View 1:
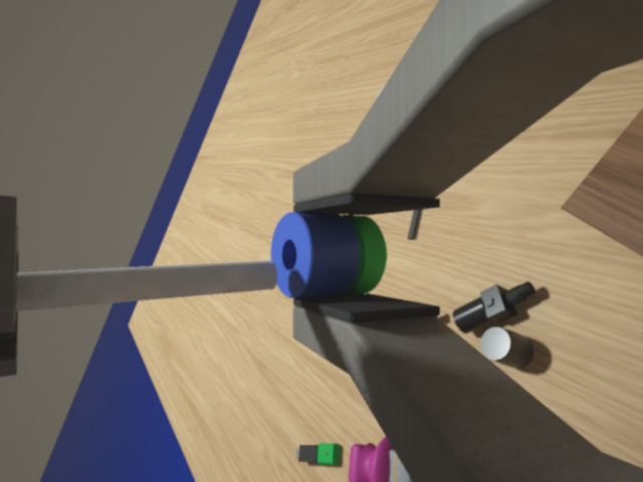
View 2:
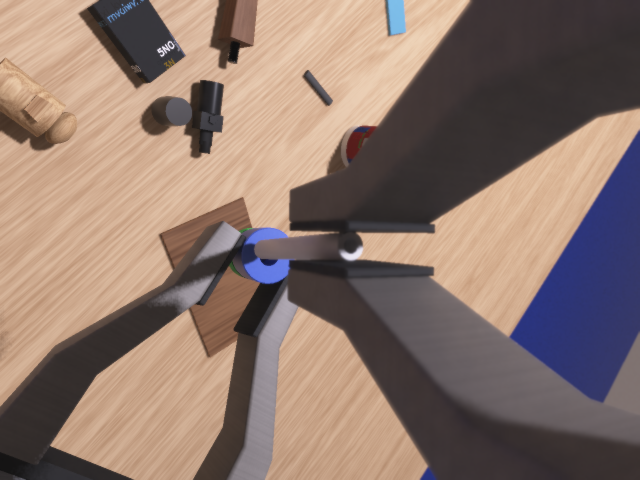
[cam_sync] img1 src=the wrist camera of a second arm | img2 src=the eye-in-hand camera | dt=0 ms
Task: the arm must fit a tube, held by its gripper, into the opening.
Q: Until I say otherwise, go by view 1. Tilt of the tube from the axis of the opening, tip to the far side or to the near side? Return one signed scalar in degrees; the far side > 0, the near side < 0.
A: -2

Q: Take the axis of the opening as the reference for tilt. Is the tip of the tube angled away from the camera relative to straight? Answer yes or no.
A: no

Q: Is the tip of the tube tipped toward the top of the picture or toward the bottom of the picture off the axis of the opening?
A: Up
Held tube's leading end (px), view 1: [271, 274]
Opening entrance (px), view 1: [289, 255]
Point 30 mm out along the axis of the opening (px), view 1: [162, 255]
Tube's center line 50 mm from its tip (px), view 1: [20, 291]
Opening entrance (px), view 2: [269, 255]
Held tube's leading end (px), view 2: [263, 249]
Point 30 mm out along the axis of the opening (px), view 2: [301, 260]
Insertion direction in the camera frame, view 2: [-0.45, -0.02, 0.89]
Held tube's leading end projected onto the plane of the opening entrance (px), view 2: [259, 249]
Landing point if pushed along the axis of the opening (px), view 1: [289, 274]

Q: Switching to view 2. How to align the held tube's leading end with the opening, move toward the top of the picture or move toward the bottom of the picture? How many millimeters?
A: Down, 2.0 mm

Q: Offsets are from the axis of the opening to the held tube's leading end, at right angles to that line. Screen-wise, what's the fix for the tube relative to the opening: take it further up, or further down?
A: Take it further down on the screen.

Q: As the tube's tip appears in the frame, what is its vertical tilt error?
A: Tip tilted down

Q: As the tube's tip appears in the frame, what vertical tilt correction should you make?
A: Tip tilted up
